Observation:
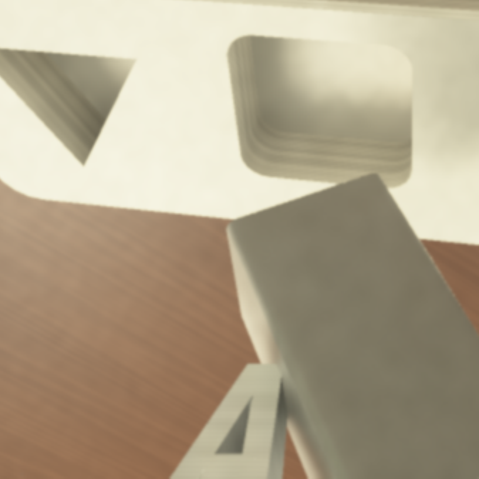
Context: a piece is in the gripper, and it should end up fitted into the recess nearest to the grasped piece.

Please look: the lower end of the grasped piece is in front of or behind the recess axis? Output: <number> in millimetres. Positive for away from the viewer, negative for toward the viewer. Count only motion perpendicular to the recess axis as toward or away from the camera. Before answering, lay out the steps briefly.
Tip at (309, 247), recess at (321, 115)
Gap along the axis ≈ 21.4 mm
Pushed straight in, it lands at (336, 156)
Its miss has a component of 35.3 px away from the viewer
Scale that way ≈ 4.45 px/mm
Offset = 35.3 / 4.45 = 7.9 mm
Answer: 7.9
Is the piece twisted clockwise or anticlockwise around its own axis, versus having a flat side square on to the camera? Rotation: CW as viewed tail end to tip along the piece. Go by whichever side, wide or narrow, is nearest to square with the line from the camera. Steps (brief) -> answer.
Across its tip, its midline runs from (234, 274) to (380, 222)
Square to the camera, that would run from (238, 285) to (378, 211)
So it's rolled about 14° clockwise
Answer: Clockwise
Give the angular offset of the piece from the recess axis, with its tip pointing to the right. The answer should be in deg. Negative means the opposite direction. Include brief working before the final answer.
Tip at (309, 247)
30 mm back along its center line: (391, 410)
If it were straight, that would be at (259, 417)
The difference has a component of 126.1 px to the right
At about 7.67 px/mm, that's 126.1 / 7.67 = 16.4 mm
Its tail end leans asin(16.4 / 30) = 33° that way, so its tip points to the left
Answer: -33
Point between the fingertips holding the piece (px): (404, 386)
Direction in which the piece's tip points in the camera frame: [-0.41, -0.60, 0.69]
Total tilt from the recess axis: 34 degrees
